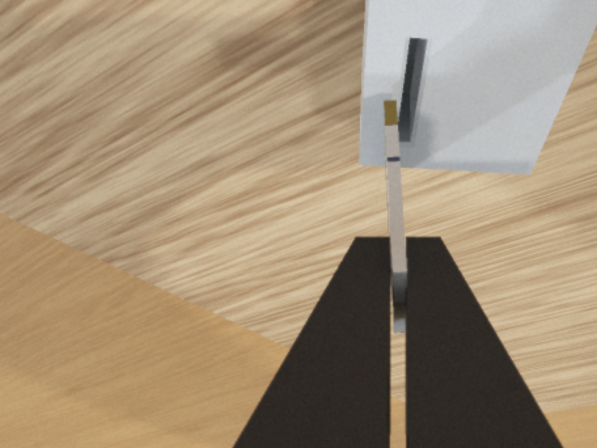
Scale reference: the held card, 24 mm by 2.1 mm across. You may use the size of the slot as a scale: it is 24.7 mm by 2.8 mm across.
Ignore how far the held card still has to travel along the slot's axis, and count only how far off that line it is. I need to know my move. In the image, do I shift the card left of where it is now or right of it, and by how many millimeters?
Right of it, 3 mm

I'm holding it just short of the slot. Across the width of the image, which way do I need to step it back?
To the right.

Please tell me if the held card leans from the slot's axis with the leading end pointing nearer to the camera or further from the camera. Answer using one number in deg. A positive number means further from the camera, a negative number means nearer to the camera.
-1

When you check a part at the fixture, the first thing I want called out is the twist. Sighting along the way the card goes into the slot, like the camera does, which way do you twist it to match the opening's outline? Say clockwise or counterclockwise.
clockwise

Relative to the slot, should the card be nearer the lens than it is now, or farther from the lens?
Nearer

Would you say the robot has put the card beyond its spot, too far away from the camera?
Yes

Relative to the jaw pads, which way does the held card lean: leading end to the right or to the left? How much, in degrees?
Left, 3°

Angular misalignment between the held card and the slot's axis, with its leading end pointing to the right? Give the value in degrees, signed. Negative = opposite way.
-3

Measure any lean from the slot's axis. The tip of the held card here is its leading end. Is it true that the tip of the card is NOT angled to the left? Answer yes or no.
no
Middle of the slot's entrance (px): x=410, y=98
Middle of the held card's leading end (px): x=390, y=145
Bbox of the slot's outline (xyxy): [395, 40, 427, 145]
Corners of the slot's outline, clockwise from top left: x=409, y=40, x=427, y=42, x=410, y=145, x=395, y=144
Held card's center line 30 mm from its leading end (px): x=398, y=294
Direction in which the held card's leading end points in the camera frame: [-0.05, -0.91, 0.42]
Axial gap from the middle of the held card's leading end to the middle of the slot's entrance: 1 mm
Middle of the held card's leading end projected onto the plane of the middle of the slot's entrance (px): x=390, y=138
